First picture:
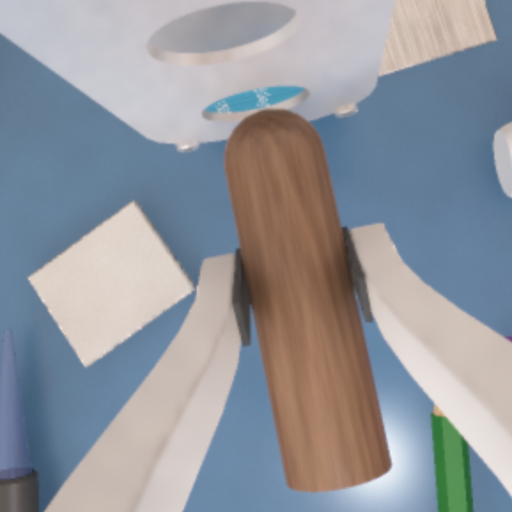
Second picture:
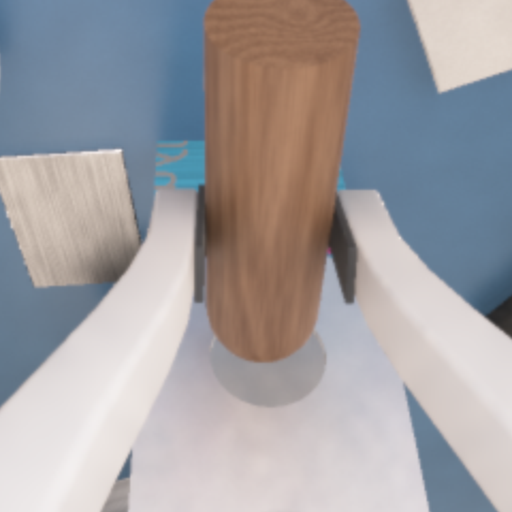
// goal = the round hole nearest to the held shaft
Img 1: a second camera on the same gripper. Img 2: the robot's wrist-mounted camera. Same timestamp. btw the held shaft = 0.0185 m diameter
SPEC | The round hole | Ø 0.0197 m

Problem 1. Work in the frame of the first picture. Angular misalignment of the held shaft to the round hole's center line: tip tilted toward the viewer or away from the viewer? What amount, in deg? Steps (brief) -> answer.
Tip at [264, 111]
50 mm back along its center line: [321, 387]
If it were straight, that would be at [321, 387]
The difference has a component of 0.0 px toward the viewer
At about 0.91 px/mm, that's 0.0 / 0.91 = 0.0 mm
Its back end leans asin(0.0 / 50) = 0° that way
Answer: 0 degrees

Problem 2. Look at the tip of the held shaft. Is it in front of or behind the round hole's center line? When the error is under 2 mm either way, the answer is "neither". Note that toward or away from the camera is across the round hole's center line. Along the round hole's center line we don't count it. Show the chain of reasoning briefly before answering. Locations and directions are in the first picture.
The first picture: tip at [264, 111], round hole at [255, 104]
The second picture: tip at [260, 336], round hole at [267, 354]
Let g be the gap along the axis, d the offset away from the first picture's camera, and s the offset to the right in the first picture
s ≈ 1.3 mm
In the first picture it looks 1.6 mm out along the axis: 0.97 g + 0.25 d = 1.6
In the second picture it looks 2.8 mm out along the axis: 0.55 g + 0.83 d - 0.06 s = 2.8
Solving: g = 0.9 mm, d = 2.9 mm
Answer: behind

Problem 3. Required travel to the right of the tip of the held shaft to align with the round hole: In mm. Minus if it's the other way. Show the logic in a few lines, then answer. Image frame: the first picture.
Tip at [264, 111], round hole at [255, 104]
Gap along the axis ≈ 0.9 mm
Pushed straight in, it lands at [263, 107]
Its miss has a component of 7.5 px to the right
Scale that way ≈ 5.55 px/mm
Offset = 7.5 / 5.55 = 1.4 mm
Answer: -1.4

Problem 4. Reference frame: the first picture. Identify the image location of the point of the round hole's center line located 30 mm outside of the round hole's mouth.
[289, 270]

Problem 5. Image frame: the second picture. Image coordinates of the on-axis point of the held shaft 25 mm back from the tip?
[266, 241]

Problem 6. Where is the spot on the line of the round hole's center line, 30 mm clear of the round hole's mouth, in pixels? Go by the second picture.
[277, 237]

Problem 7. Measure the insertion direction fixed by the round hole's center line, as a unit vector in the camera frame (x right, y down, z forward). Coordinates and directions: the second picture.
[0.00, 0.73, 0.68]

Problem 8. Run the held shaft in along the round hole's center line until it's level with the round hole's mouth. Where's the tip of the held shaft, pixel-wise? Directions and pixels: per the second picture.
[260, 339]
